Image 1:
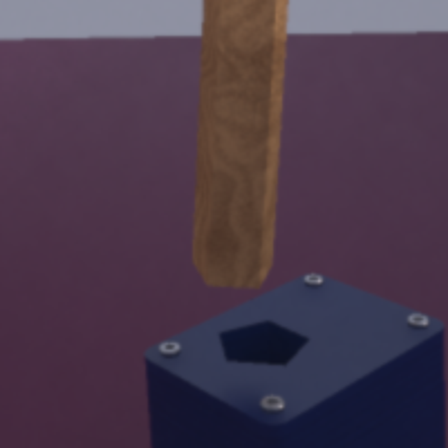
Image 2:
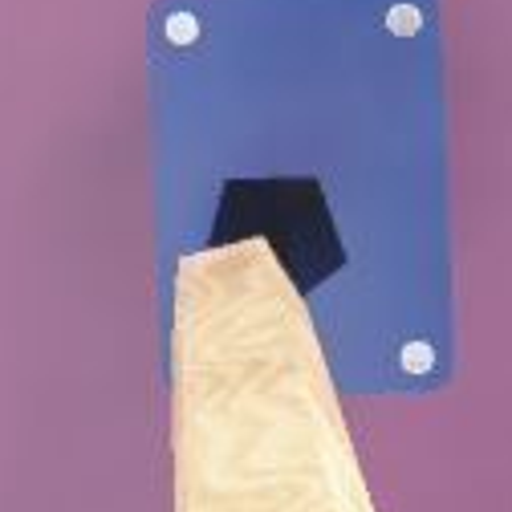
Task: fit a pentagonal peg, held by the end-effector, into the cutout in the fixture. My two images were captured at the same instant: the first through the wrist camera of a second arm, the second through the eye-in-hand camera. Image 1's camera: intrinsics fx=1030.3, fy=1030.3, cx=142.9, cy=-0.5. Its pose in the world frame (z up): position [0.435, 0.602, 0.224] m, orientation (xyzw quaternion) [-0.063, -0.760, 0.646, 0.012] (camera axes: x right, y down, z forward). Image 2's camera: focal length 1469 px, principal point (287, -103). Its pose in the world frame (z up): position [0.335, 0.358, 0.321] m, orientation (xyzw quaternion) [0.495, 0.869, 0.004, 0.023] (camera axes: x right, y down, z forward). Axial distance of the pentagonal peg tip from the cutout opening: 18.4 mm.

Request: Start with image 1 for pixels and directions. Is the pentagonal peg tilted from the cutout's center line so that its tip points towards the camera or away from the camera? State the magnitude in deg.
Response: Away, 4.2°

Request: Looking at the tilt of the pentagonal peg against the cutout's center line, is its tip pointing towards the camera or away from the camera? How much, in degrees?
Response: Away, 4.2°

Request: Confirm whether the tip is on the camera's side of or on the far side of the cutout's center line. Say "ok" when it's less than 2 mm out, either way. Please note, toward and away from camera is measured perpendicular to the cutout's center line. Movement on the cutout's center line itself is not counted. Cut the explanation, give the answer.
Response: ok

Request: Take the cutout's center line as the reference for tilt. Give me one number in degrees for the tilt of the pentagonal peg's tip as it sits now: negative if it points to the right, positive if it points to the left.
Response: +5.4°

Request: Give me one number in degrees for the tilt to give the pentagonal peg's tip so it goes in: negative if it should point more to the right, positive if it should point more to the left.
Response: -5.4°

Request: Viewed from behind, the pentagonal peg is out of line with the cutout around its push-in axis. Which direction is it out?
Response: Counterclockwise

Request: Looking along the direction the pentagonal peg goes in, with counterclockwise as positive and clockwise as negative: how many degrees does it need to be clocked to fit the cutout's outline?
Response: -11.1°

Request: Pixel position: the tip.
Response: (232, 269)

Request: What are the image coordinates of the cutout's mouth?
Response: (261, 343)

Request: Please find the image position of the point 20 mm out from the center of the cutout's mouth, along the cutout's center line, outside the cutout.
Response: (257, 263)

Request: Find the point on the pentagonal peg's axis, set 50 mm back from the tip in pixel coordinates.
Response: (242, 67)

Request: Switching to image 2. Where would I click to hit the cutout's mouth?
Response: (273, 240)

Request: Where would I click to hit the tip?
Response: (234, 304)

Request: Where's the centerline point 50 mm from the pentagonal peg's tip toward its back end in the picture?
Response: (256, 440)

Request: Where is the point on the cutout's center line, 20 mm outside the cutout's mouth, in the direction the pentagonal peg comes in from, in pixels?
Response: (266, 278)

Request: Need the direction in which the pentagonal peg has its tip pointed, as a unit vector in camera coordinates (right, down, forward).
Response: [-0.08, -0.01, 1.00]

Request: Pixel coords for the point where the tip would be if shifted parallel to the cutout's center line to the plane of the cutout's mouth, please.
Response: (243, 266)

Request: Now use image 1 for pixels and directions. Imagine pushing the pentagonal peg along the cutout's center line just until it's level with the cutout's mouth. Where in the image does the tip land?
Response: (236, 342)
